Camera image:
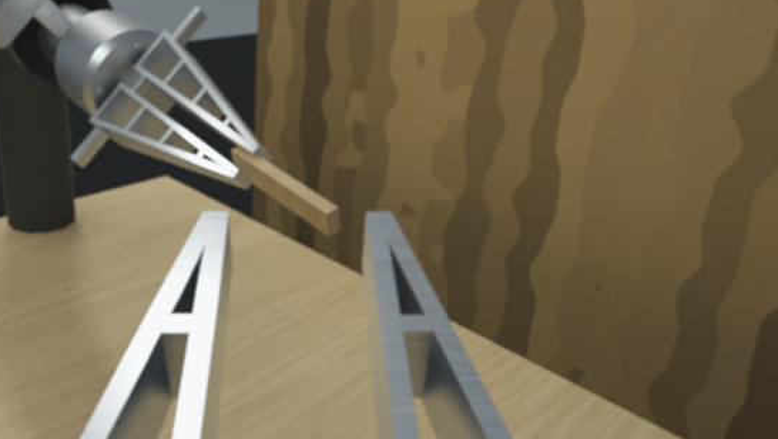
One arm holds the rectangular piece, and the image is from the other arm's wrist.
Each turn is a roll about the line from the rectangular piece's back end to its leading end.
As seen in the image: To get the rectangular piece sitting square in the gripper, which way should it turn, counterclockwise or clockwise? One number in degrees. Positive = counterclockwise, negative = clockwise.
32
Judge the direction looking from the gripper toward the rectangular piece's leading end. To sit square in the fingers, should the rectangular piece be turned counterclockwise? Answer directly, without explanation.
No
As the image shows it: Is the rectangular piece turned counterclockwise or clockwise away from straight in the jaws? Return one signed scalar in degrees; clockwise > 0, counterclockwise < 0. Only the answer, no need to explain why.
32
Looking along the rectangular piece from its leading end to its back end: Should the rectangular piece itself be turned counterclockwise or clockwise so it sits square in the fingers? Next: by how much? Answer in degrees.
Counterclockwise, 32°
